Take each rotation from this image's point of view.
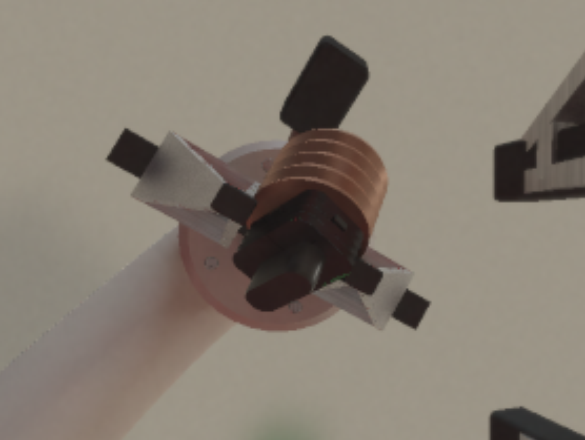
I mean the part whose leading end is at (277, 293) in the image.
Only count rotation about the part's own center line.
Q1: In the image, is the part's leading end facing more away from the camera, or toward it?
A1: Toward
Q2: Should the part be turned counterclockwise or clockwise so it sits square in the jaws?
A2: Counterclockwise
